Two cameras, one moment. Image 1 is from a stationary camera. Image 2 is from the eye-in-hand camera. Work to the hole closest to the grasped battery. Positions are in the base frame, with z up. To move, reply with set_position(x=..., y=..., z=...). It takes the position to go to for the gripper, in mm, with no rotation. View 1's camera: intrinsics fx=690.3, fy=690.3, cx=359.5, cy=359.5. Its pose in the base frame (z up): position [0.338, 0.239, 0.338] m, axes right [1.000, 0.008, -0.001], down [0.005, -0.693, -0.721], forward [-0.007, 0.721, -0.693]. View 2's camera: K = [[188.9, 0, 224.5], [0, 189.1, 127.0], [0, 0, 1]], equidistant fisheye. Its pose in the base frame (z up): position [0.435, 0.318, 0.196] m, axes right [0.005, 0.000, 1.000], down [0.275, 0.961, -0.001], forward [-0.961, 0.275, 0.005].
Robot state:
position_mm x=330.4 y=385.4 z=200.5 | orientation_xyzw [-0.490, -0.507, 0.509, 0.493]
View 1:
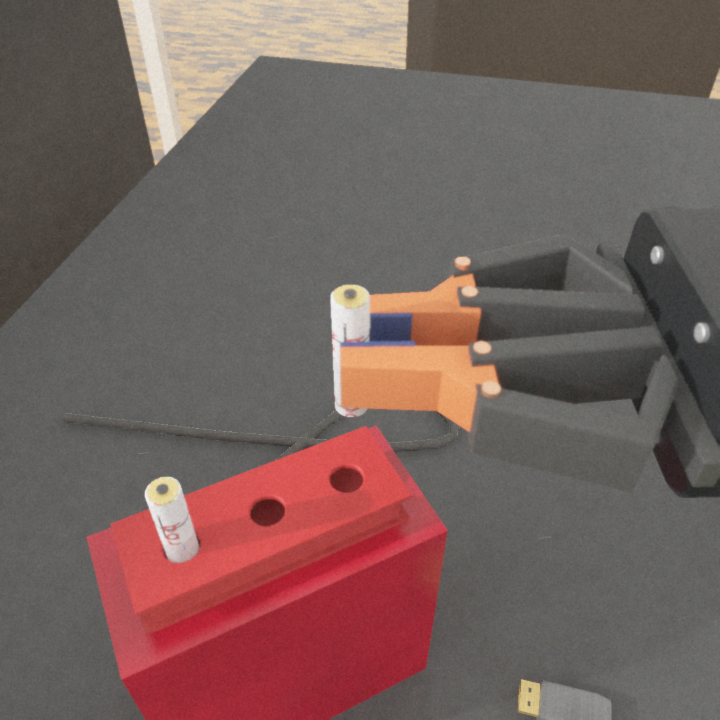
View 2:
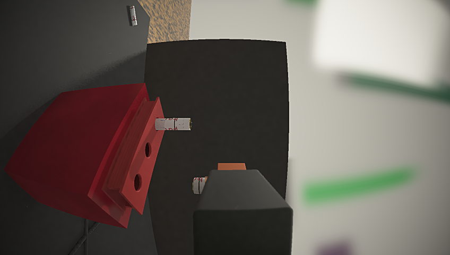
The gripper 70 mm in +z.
set_position(x=330.4, y=385.4, z=270.5)
